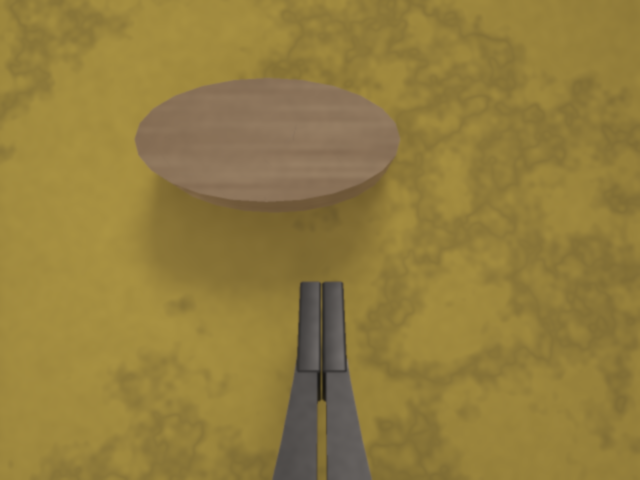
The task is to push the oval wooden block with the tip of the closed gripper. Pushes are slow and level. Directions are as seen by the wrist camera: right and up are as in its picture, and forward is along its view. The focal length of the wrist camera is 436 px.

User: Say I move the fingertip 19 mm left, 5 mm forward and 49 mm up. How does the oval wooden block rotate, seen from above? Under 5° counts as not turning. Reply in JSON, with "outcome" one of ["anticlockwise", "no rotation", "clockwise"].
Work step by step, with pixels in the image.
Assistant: The push goes from (321, 299) to (268, 155).
In the image, it goes mostly up.
The center of mass is at (271, 149). Projected to the push's height, it's at (269, 145).
The push's line passes through the center of mass.
Pushing up, through the center of mass, slides it with almost no turn.
Answer: {"outcome": "no rotation"}

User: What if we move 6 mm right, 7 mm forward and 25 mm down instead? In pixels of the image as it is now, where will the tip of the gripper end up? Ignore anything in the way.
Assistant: (337, 366)

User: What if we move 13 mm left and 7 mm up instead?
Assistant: (283, 279)

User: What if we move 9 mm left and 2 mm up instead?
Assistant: (294, 292)

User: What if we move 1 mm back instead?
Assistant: (321, 299)

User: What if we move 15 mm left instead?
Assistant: (276, 299)

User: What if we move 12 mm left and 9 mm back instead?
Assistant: (285, 302)
